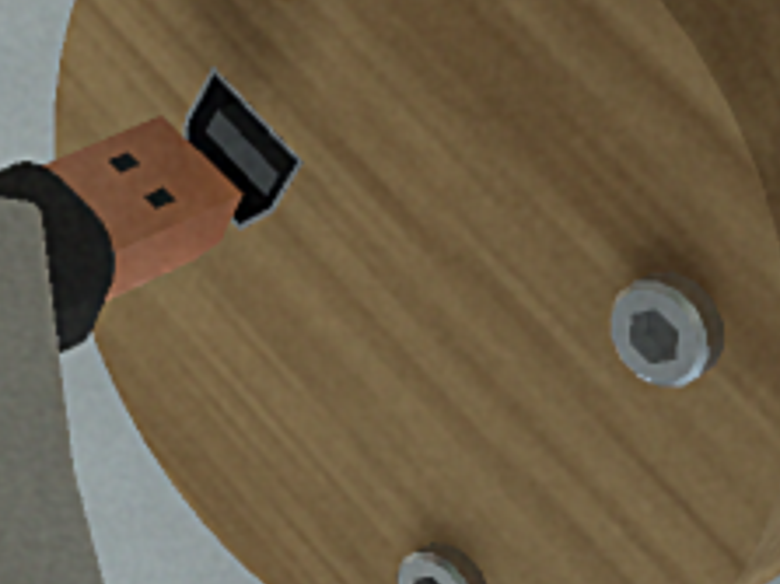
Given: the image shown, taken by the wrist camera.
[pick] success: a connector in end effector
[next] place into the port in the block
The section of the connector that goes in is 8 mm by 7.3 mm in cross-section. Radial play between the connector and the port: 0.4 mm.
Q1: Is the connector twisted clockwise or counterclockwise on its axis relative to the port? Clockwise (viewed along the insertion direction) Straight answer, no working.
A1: counterclockwise
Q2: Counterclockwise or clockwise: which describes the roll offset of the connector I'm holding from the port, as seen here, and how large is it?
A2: Counterclockwise, 5°.
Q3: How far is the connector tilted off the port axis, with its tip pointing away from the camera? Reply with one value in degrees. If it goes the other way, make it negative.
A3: 0
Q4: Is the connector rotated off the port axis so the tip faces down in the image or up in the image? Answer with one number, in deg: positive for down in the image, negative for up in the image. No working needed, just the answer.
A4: 0
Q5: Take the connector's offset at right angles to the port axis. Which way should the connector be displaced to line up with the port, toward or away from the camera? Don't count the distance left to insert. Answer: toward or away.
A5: away
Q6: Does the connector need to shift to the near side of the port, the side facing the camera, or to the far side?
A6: far
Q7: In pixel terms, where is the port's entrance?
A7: [233, 156]
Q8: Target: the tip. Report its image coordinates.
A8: [186, 192]
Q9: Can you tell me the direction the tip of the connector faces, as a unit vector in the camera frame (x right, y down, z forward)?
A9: [0.78, -0.36, 0.51]
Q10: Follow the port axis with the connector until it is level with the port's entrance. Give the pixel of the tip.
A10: [261, 159]
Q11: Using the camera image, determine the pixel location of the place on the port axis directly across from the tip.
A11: [159, 189]
